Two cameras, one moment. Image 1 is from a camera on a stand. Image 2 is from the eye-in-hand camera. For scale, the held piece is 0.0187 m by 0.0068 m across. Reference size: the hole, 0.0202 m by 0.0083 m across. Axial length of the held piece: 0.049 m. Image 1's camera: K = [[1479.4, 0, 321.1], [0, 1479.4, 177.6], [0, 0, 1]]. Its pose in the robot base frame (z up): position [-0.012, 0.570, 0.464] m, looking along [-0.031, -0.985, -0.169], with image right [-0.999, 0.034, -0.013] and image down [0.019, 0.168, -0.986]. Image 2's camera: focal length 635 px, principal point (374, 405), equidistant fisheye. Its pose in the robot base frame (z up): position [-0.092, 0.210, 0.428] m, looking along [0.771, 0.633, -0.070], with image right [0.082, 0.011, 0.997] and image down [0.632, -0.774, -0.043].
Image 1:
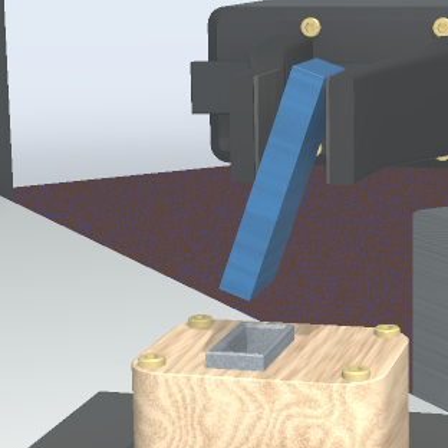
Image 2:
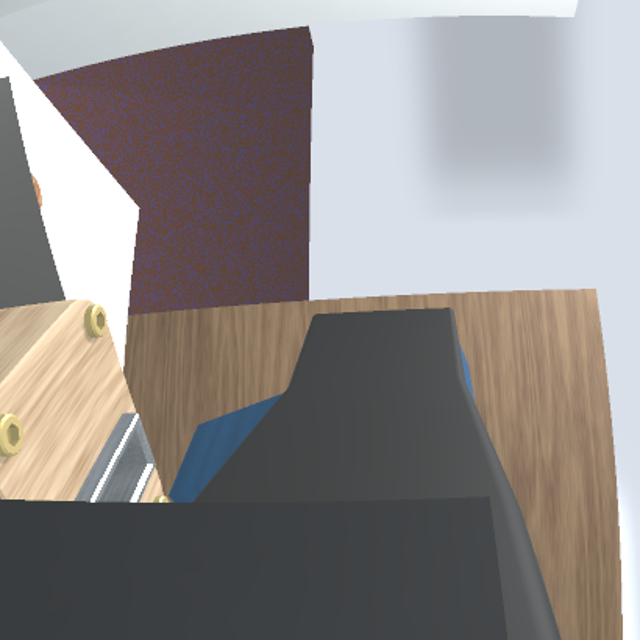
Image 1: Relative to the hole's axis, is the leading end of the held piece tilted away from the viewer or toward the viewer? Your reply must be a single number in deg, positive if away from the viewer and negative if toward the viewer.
+6
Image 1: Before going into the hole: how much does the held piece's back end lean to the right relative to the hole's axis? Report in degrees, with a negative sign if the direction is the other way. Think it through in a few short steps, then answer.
Leading end at (247, 285)
30 mm back along its center line: (291, 152)
If it were straight, that would be at (243, 143)
The difference has a component of 47.1 px to the right
At about 4.86 px/mm, that's 47.1 / 4.86 = 9.7 mm
Its back end leans asin(9.7 / 30) = 19° that way, so its leading end points to the left
So: +19
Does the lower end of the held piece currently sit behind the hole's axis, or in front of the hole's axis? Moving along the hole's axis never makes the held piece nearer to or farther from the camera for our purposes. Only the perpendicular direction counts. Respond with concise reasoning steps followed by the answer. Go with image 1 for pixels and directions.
Image 1: leading end at (247, 285), hole at (251, 337)
Image 2: leading end at (193, 472), hole at (127, 482)
Let g be the gap along the axis, d the offset away from image 1's camera, and s the offset to the right in image 1
s ≈ -0.7 mm
In image 1 it looks 11.0 mm out along the axis: 0.96 g + 0.27 d = 11.0
In image 2 it looks -1.5 mm across the axis (down is positive): 0.85 d - 0.53 s = -1.5
Solving: g = 12.1 mm, d = -2.2 mm
So: in front
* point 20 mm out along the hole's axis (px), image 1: (249, 245)
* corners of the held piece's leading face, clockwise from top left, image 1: (218, 289), (245, 269), (273, 280), (249, 301)
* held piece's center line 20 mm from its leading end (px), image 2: (294, 438)
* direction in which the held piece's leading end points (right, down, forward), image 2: [-0.91, 0.31, 0.26]
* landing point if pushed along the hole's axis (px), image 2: (131, 473)
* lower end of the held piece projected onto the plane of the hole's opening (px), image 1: (248, 340)
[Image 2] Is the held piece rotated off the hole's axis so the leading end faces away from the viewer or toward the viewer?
away
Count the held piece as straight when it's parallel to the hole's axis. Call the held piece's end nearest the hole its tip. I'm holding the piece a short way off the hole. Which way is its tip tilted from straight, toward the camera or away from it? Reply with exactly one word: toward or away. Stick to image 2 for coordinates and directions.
away
